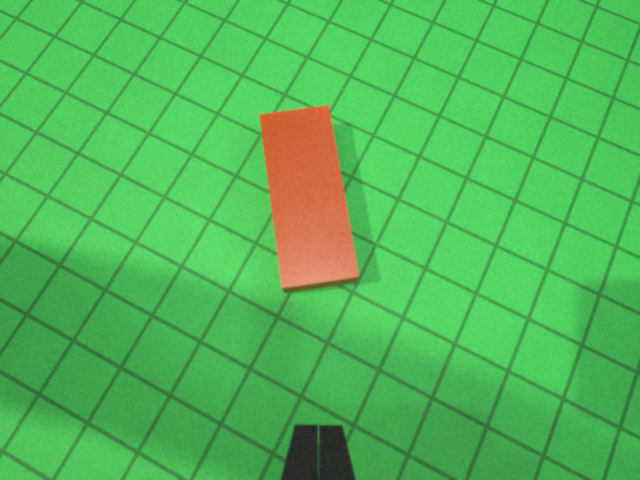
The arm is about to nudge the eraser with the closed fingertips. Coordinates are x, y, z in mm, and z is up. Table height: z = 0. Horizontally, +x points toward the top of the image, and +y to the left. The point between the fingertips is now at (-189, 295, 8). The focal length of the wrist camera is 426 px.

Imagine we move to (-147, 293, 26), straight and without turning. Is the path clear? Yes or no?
Yes

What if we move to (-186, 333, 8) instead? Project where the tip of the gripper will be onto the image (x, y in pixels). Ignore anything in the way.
(182, 428)
